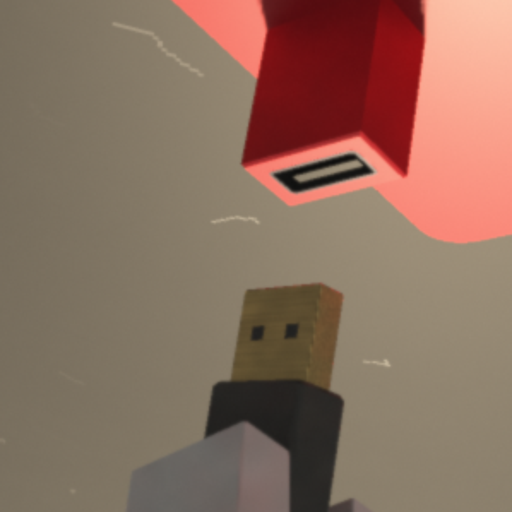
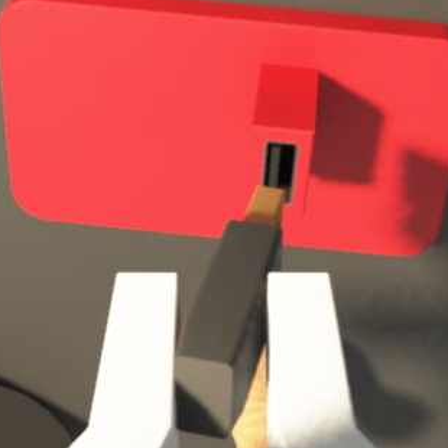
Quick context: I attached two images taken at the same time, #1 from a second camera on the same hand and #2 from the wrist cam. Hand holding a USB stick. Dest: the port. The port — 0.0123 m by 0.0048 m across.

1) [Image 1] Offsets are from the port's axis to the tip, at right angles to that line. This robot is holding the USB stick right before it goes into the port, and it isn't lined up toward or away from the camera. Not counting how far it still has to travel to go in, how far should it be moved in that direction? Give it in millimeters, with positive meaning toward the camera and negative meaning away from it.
+2.0 mm
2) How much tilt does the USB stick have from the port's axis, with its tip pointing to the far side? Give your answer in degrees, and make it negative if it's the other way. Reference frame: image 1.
-9.7
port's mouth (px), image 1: (322, 173)
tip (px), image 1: (293, 291)
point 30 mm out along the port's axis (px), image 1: (286, 399)
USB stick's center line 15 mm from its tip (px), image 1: (274, 414)
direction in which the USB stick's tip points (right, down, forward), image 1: [0.15, -0.97, 0.21]
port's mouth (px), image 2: (278, 173)
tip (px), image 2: (269, 219)
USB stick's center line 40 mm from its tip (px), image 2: (207, 384)
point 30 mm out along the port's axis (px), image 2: (266, 291)
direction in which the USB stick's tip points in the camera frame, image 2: [0.21, -0.50, 0.84]
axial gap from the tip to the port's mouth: 15.6 mm
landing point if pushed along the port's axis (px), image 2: (275, 162)
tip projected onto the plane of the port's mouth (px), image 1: (312, 179)
